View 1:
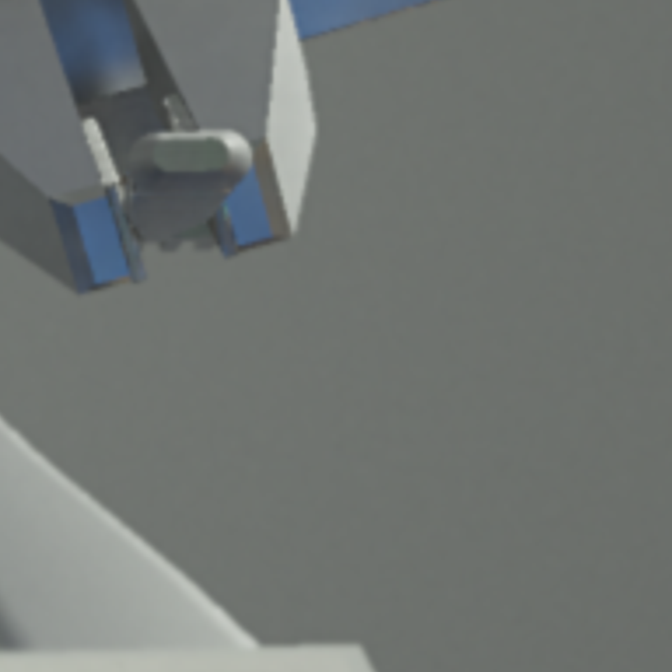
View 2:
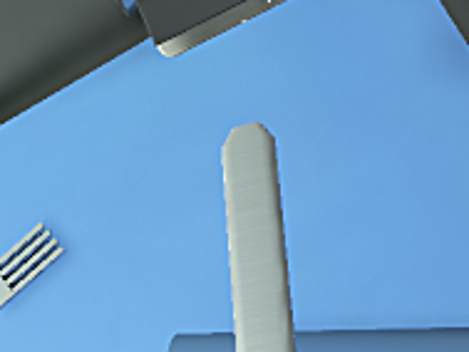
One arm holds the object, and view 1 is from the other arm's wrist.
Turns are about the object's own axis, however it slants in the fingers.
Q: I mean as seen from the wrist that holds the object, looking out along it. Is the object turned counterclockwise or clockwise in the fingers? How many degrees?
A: 13.9° counterclockwise

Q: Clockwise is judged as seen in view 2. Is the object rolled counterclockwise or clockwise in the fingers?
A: Counterclockwise

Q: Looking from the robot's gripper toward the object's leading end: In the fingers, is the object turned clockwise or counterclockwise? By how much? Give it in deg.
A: 13.9° counterclockwise

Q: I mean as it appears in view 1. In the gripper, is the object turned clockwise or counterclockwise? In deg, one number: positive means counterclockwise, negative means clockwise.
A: -13.9
